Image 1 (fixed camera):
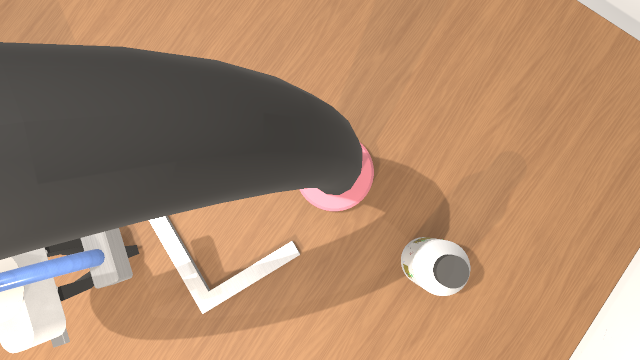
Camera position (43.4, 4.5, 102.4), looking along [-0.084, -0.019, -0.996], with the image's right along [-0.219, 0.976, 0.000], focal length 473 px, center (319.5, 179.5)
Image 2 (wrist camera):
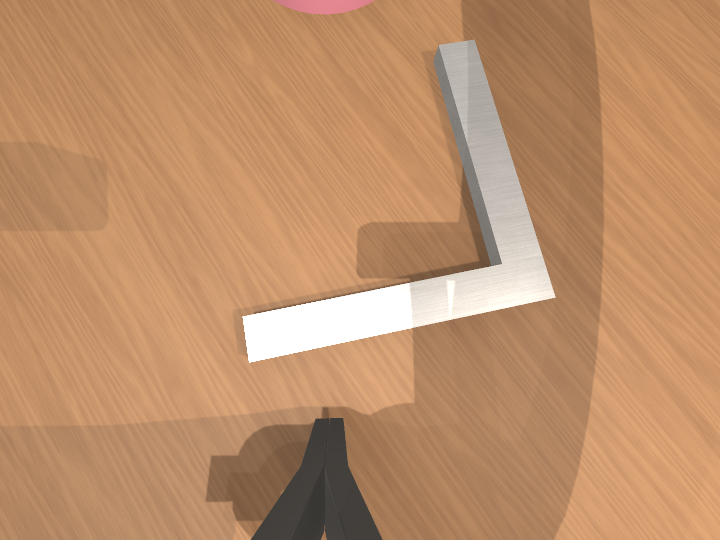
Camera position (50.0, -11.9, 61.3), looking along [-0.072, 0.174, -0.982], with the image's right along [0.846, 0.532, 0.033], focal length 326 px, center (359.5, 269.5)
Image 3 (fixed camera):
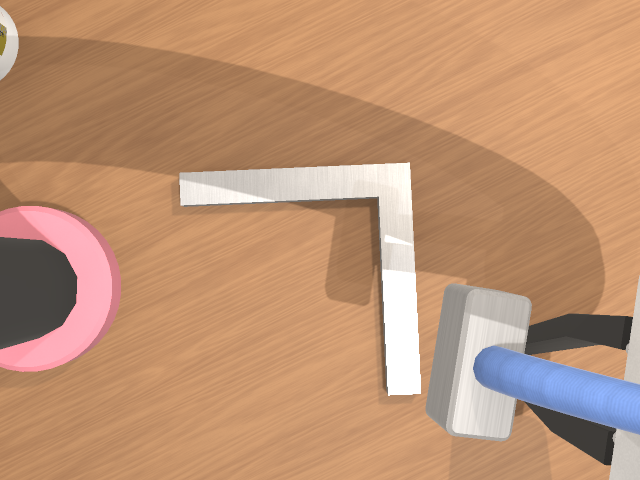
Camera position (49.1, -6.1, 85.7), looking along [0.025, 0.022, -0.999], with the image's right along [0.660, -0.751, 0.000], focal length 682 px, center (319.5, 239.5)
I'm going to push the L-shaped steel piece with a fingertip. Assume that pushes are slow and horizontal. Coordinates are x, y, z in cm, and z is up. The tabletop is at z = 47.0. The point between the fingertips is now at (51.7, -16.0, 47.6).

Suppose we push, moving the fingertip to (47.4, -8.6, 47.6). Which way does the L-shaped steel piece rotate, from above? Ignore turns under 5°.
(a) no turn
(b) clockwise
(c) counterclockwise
b

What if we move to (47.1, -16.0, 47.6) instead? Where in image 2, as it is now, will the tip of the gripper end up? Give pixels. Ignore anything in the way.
(231, 380)

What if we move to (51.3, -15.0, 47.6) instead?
(333, 417)

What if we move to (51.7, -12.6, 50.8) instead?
(382, 382)
